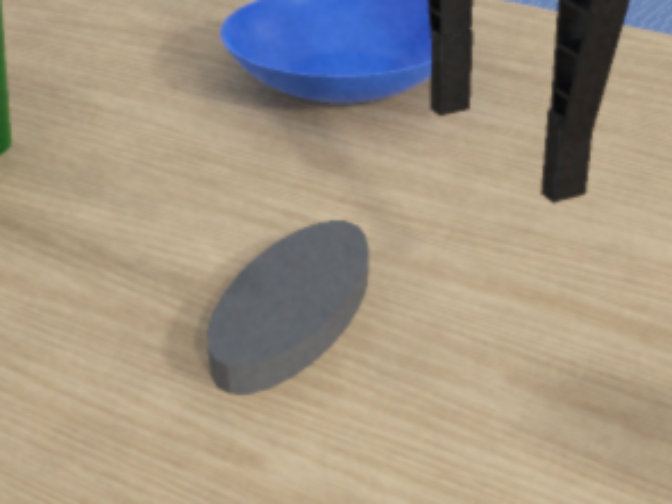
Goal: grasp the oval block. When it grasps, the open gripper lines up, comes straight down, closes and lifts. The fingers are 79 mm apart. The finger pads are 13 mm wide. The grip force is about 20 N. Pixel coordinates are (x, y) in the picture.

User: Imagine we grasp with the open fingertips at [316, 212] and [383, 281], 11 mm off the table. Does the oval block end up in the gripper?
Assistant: No
